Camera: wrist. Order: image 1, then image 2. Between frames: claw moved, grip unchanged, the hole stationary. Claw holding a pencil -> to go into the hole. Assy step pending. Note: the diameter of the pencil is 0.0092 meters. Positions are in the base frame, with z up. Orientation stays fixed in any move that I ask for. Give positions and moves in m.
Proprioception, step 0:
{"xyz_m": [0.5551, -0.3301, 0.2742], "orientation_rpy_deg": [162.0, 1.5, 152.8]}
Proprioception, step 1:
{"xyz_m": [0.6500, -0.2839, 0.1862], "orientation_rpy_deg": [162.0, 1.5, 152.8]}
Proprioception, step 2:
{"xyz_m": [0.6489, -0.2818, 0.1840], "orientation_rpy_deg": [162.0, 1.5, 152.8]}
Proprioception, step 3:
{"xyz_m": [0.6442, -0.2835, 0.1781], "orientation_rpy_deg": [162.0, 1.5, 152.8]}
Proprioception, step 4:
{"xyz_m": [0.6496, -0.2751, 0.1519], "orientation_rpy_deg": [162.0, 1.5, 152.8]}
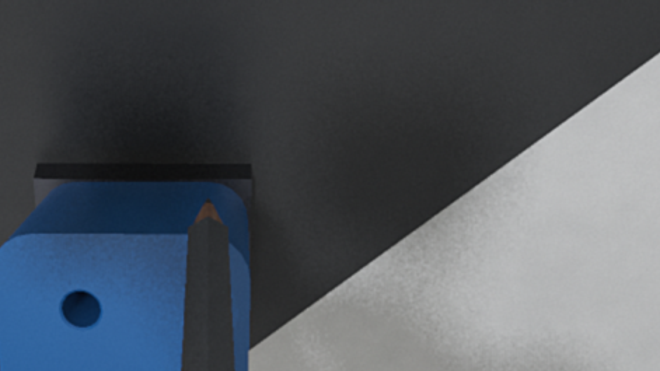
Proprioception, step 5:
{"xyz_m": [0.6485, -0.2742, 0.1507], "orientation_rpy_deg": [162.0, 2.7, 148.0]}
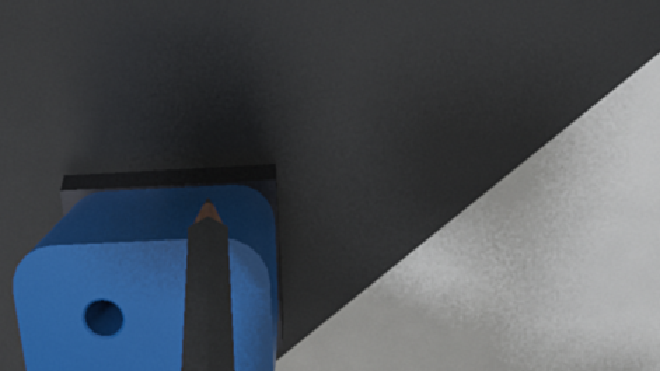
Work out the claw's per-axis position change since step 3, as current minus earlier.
[0.0043, 0.0093, -0.0274]

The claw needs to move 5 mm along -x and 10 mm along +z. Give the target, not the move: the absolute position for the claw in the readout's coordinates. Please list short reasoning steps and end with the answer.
Now at [0.6485, -0.2742, 0.1507]
Move by [-0.0050, 0.0000, 0.0100]
x: 0.6485 - 0.0050 = 0.6435
y: -0.2742 + 0.0000 = -0.2742
z: 0.1507 + 0.0100 = 0.1607
Answer: [0.6435, -0.2742, 0.1607]
